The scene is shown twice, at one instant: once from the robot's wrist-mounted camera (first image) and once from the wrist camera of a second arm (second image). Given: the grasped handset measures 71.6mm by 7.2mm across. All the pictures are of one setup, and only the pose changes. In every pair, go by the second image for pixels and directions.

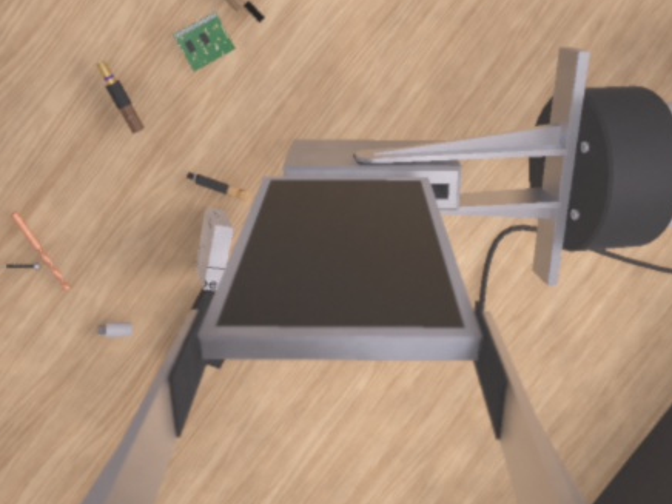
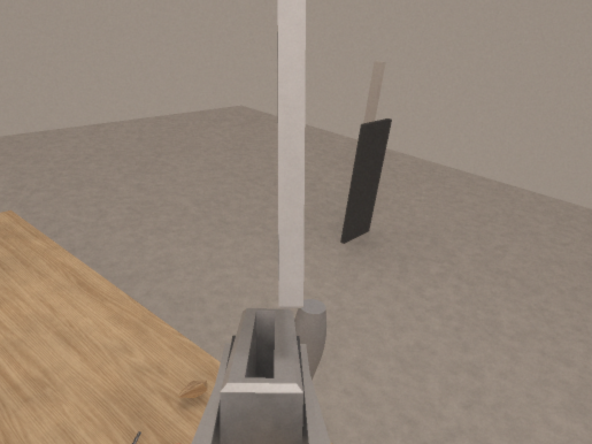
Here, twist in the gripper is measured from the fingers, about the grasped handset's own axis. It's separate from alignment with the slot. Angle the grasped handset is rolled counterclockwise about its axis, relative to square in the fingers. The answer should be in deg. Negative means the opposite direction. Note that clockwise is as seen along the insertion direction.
0
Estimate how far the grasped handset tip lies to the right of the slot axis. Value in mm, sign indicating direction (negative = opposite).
+9
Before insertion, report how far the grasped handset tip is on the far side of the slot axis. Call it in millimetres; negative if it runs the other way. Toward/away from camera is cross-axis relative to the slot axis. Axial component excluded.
+12
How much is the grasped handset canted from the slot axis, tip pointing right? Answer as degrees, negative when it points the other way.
+1
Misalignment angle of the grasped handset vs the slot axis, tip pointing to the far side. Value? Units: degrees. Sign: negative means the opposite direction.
0

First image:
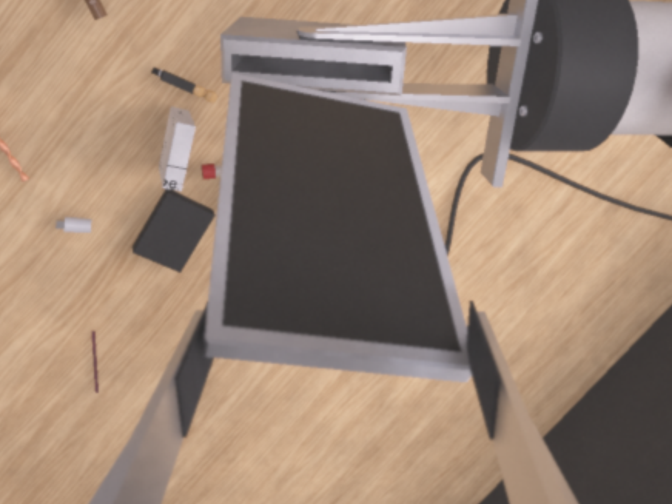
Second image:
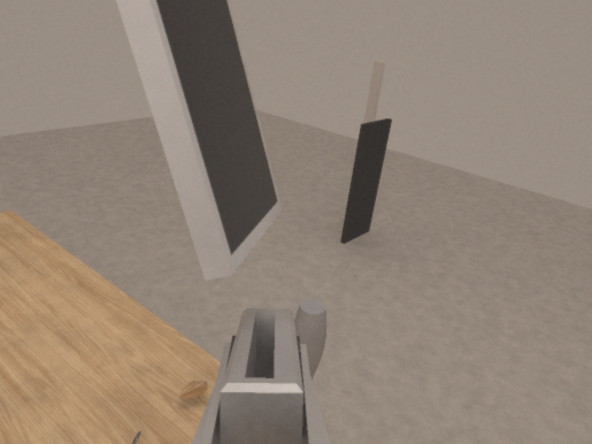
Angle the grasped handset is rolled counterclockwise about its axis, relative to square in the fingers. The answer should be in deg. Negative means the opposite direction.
-16
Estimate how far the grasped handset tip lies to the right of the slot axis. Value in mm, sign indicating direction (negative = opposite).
-4
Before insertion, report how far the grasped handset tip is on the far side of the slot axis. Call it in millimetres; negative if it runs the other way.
-6
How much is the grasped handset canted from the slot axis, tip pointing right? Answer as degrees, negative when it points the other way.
+15
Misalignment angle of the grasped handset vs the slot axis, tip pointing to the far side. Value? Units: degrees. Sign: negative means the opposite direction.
+7

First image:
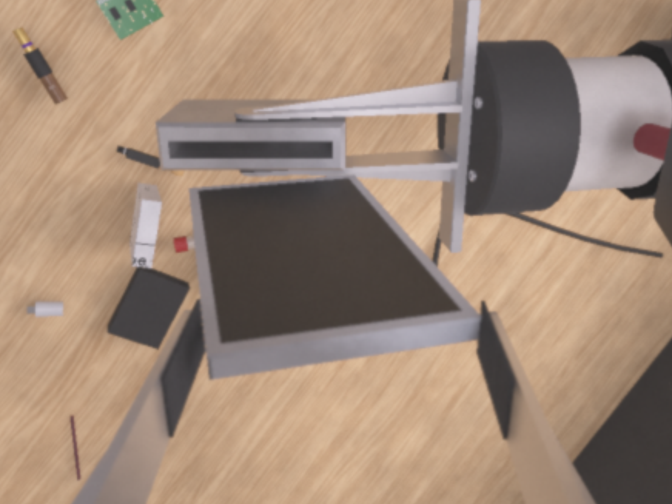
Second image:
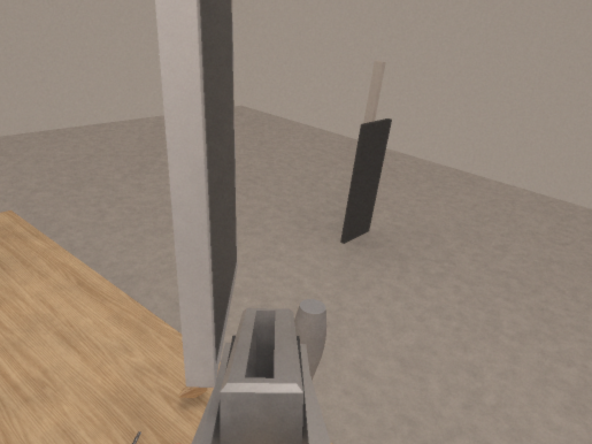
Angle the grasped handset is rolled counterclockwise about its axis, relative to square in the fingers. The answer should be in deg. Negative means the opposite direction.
0
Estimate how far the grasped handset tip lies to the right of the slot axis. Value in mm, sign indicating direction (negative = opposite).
-15
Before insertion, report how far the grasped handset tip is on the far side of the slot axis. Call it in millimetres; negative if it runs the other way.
-10
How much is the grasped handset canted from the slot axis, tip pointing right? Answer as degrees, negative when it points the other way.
+1
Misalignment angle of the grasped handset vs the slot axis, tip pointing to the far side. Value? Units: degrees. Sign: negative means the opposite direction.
+15

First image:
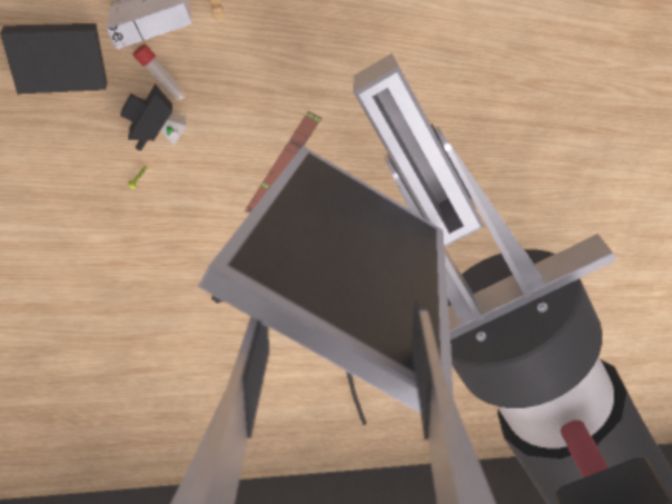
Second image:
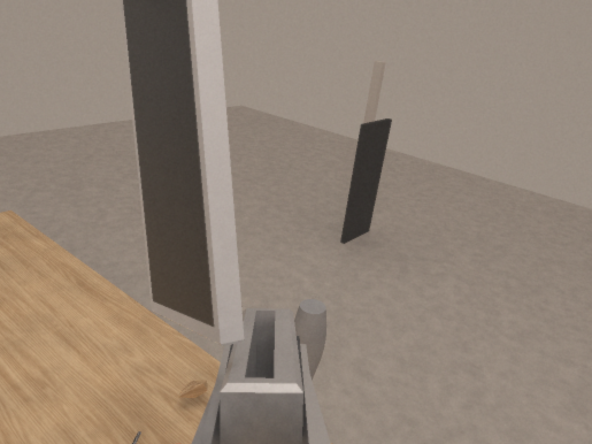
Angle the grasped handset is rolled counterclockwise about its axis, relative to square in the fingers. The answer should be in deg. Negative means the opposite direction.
-30
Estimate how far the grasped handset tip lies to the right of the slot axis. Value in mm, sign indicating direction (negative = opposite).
-25
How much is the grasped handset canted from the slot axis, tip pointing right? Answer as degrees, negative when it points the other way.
+4
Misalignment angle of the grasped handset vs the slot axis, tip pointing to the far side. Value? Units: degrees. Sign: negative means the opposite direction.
-4

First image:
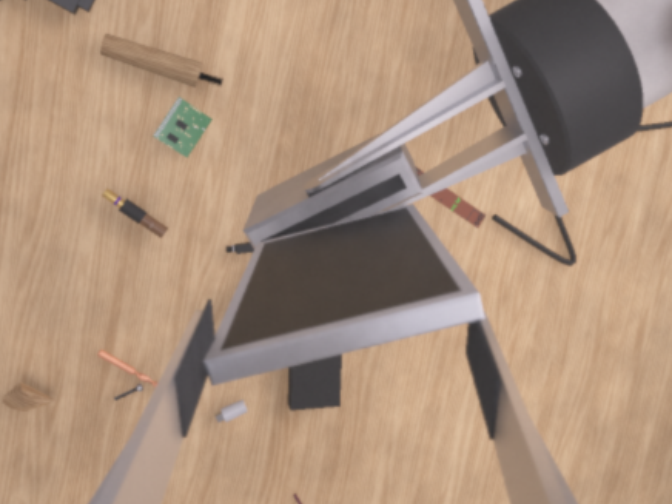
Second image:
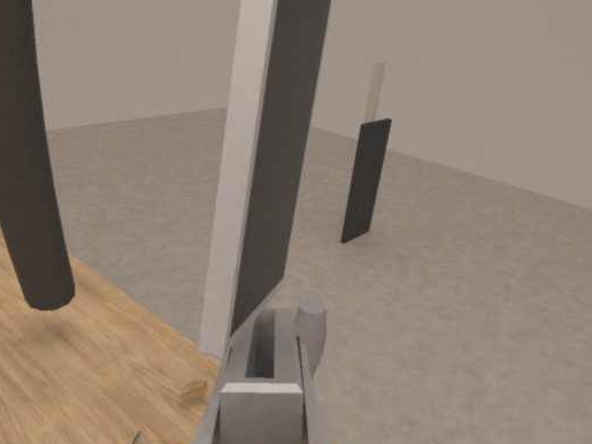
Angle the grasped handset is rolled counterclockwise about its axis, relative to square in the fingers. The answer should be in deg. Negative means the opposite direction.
+14
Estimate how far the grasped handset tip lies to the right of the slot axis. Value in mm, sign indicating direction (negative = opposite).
-5
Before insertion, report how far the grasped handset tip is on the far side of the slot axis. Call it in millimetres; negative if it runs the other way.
0
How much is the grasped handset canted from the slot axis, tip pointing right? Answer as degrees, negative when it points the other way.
-8
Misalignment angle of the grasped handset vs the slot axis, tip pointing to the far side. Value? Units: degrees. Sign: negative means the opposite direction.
+7
